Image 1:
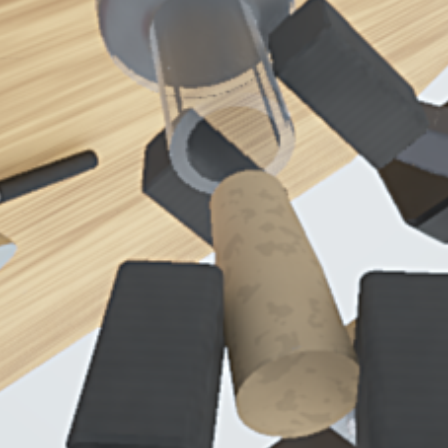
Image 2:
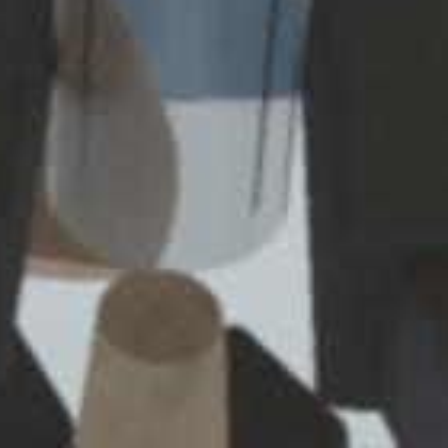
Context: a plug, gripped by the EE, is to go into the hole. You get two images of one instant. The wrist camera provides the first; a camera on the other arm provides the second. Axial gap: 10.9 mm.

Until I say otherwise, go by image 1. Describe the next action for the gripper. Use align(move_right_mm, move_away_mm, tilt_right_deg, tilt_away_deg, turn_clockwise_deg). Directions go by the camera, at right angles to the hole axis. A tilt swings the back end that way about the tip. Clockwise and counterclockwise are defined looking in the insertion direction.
align(0.0, 0.0, 0, 0, 0)

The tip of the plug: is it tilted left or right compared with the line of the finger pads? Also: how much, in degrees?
Left, 13.7 degrees
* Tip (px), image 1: (248, 200)
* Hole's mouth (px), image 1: (233, 145)
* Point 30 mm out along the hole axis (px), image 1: (280, 321)
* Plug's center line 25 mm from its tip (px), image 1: (293, 367)
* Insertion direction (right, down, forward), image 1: [-0.19, -0.56, 0.80]
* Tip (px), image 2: (160, 314)
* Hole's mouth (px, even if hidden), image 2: (168, 186)
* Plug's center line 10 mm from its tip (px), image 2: (152, 422)
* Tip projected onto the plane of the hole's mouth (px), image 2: (168, 186)
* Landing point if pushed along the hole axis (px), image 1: (233, 145)
